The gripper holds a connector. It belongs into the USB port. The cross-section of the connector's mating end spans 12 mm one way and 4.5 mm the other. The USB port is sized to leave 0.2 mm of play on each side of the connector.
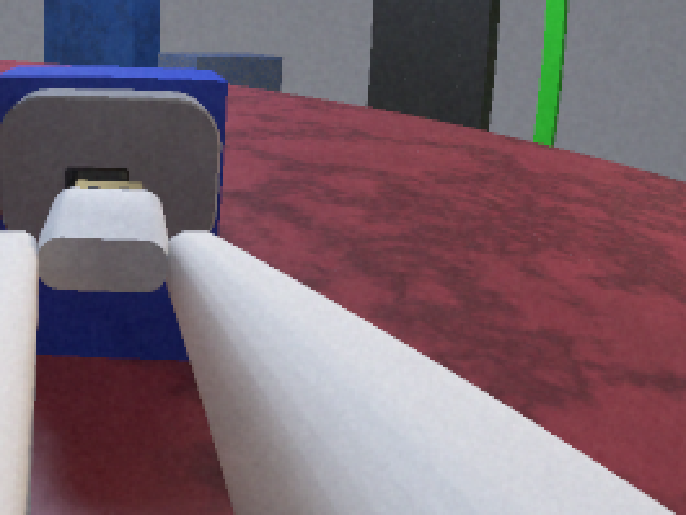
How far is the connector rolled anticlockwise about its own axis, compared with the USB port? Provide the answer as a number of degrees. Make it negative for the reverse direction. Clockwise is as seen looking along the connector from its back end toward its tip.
0

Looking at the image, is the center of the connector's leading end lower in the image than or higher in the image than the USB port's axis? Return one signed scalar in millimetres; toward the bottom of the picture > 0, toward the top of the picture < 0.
-3
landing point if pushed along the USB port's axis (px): (112, 168)
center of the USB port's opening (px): (97, 181)
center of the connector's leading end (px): (109, 193)
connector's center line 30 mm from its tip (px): (104, 245)
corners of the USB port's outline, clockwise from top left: (68, 169), (126, 171), (126, 193), (67, 192)

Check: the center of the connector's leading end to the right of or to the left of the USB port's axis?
right
